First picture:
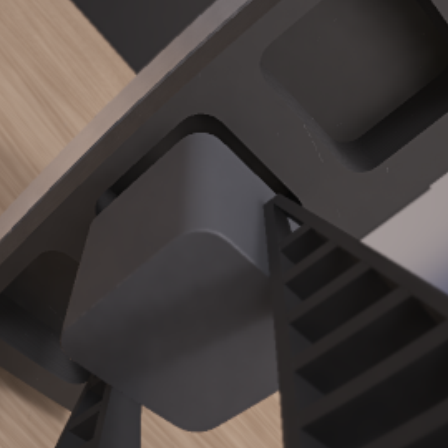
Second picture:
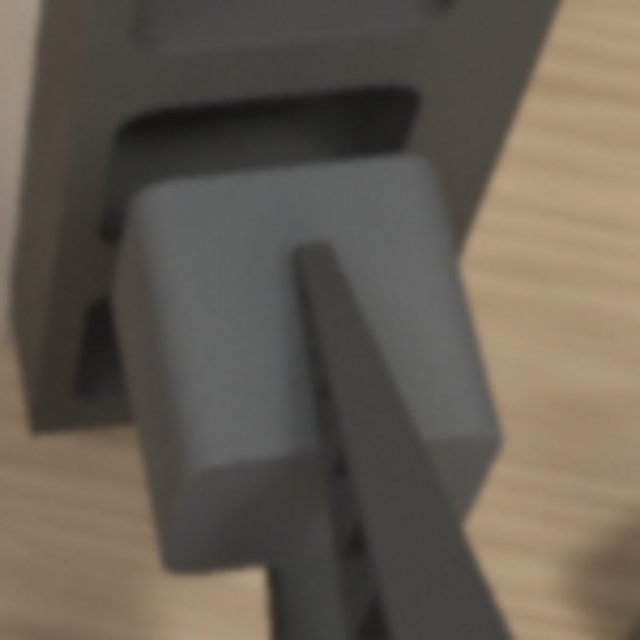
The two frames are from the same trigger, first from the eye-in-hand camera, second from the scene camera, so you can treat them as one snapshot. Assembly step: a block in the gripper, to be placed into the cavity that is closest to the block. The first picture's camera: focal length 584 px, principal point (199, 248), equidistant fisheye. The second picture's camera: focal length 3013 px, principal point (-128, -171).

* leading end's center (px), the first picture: (198, 233)
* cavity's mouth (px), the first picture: (199, 212)
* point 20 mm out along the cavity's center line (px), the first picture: (199, 258)
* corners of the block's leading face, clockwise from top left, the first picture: (79, 231), (201, 121), (317, 235), (196, 323)
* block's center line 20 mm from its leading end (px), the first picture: (198, 285)
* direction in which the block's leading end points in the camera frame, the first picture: [0.00, -0.57, 0.82]
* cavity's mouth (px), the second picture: (255, 168)
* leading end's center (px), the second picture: (268, 235)
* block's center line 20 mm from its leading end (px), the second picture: (298, 371)
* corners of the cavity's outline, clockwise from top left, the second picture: (117, 112), (429, 79), (382, 220), (95, 251)
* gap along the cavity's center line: 10.2 mm
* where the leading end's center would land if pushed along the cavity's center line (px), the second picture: (254, 168)
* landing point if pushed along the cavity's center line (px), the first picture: (198, 211)
